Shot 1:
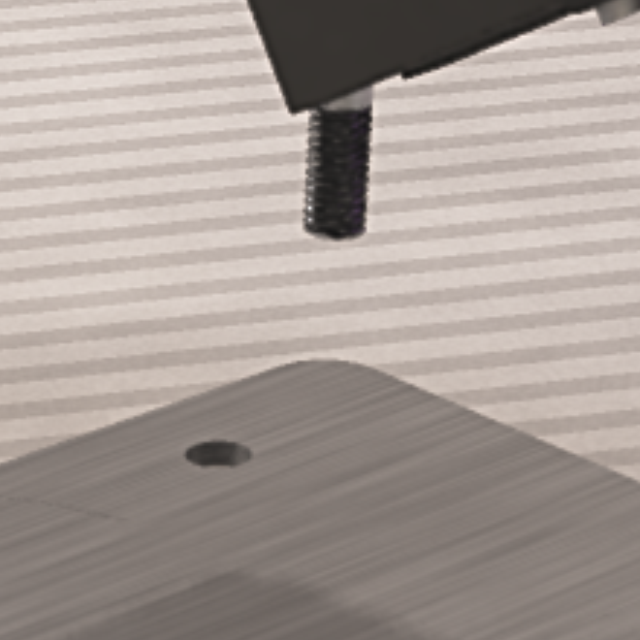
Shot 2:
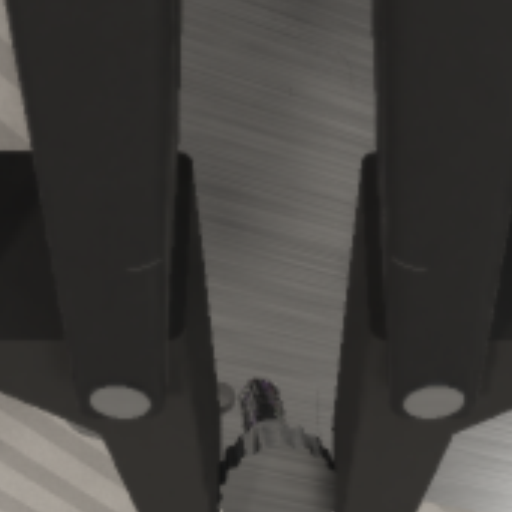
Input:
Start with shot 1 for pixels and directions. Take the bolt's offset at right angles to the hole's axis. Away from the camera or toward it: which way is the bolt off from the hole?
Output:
toward
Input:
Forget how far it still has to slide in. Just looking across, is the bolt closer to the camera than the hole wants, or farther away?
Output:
closer
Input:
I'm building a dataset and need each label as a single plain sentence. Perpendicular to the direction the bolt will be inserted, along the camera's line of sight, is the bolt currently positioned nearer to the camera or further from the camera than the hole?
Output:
It is positioned nearer to the camera.
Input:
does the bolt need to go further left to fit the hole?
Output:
yes
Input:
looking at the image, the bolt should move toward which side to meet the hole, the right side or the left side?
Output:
the left side
